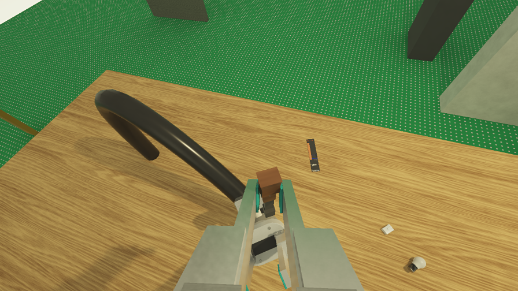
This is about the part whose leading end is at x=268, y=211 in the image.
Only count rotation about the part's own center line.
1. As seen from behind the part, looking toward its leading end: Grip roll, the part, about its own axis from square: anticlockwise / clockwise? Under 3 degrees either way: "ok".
Anticlockwise
